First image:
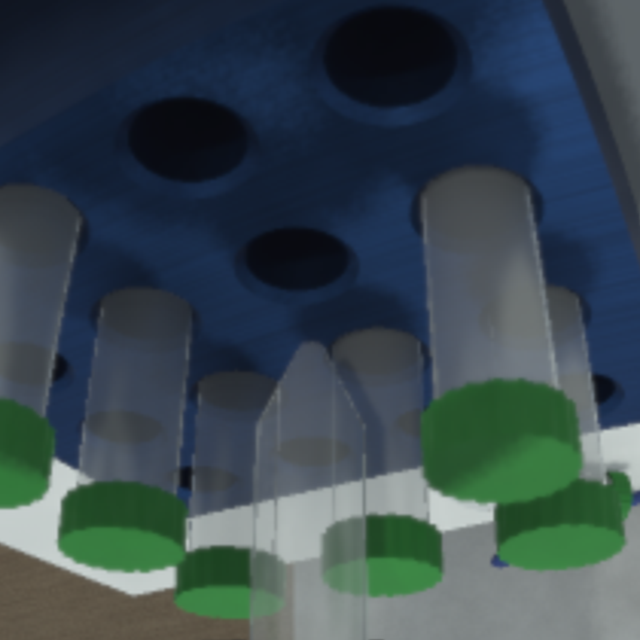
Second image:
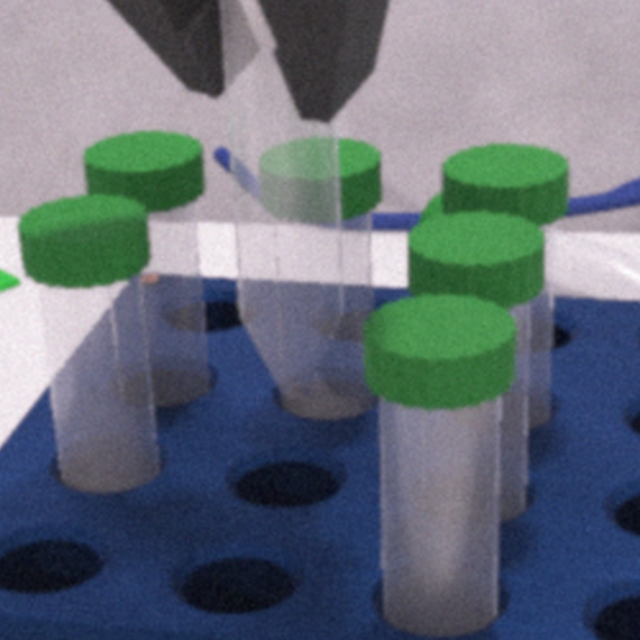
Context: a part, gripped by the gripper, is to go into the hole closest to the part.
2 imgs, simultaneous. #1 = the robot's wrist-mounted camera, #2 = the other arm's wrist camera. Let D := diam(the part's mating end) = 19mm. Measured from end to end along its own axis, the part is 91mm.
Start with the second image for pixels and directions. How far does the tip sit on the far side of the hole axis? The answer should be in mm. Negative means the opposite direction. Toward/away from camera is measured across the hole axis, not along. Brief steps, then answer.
The second image: tip at [295, 393], hole at [286, 476]
The first image: tip at [311, 349], hole at [296, 268]
Let g be the gap along the axis, d the offset away from the second image's camera, and s the offset to the right in the second image
s ≈ 2.5 mm
In the second image it looks 15.6 mm out along the axis: 0.87 g + 0.49 d = 15.6
In the first image it looks 3.2 mm across the axis (right is positive): 0.72 d - 0.7 s = 3.2
Solving: g = 14.1 mm, d = 6.9 mm
Answer: 6.9

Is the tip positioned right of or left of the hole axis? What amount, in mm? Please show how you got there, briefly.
Tip at [295, 393], hole at [286, 476]
Gap along the axis ≈ 14.0 mm
Pushed straight in, it lands at [298, 458]
Its miss has a component of 13.1 px right
Scale that way ≈ 5.22 px/mm
Offset = 13.1 / 5.22 = 2.5 mm
Answer: right, 2.5 mm

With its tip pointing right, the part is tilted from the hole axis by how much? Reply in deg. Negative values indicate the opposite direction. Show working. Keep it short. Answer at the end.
Tip at [295, 393]
50 mm back along its center line: [283, 138]
If it were straight, that would be at [283, 138]
The difference has a component of 0.0 px left
At about 5.72 px/mm, that's 0.0 / 5.72 = 0.0 mm
Its tail end leans asin(0.0 / 50) = 0° that way
Answer: 0
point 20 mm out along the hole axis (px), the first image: [294, 356]
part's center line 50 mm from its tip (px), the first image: [308, 608]
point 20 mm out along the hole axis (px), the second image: [281, 382]
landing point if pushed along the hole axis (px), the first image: [312, 289]
